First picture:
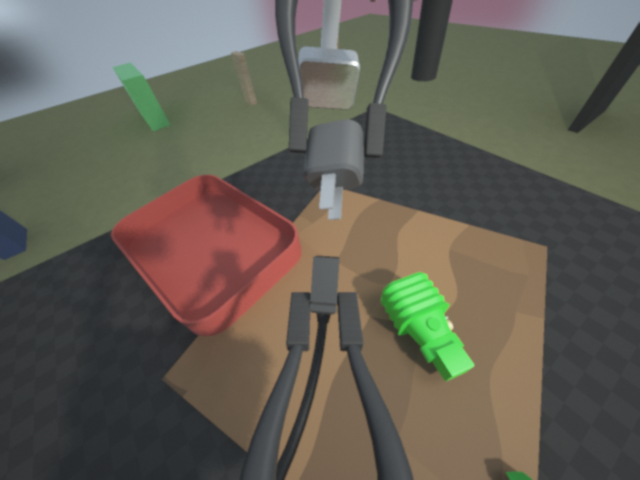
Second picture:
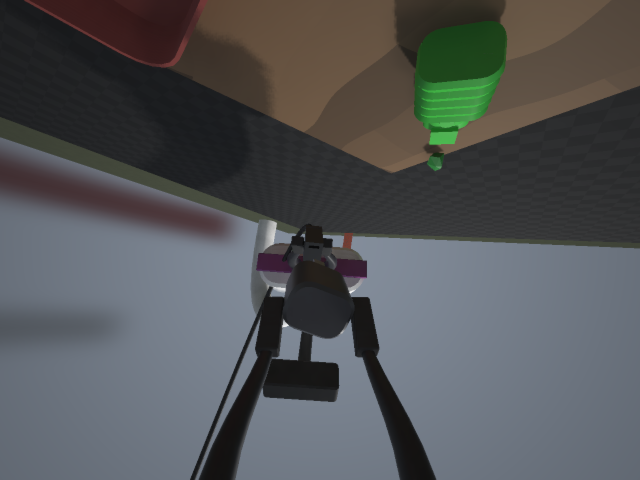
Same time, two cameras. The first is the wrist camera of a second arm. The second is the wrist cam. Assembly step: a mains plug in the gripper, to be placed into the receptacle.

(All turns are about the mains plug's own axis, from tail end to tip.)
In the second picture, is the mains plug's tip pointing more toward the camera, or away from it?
away
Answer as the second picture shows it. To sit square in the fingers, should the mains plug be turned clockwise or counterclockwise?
counterclockwise
